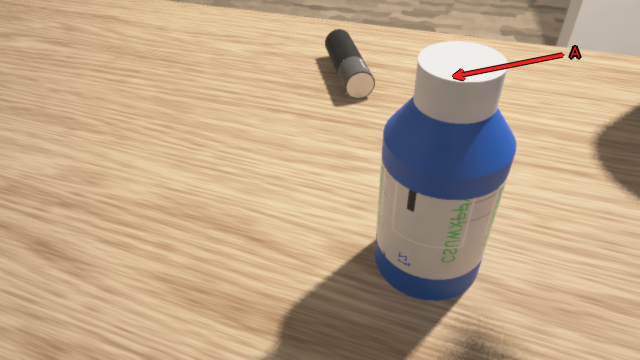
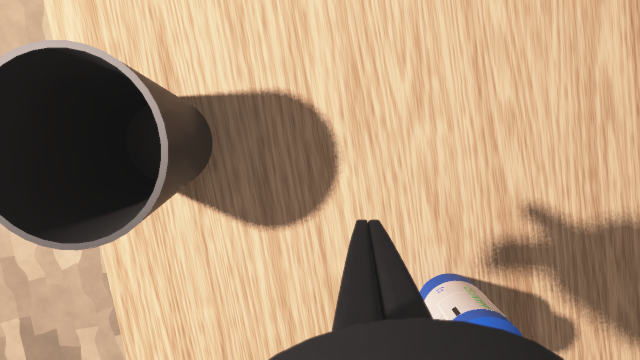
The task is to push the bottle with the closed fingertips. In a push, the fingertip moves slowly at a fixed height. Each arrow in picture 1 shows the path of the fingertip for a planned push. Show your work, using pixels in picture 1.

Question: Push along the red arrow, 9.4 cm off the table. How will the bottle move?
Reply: Center of mass: (438, 189)
Path: (561, 55) to (454, 76)
The push is 9.4 cm up, and the edge of the base is 2.3 cm past the center of mass.
Tipping takes table friction over about 0.2, and most tables have more.
Answer: It starts to tip over.
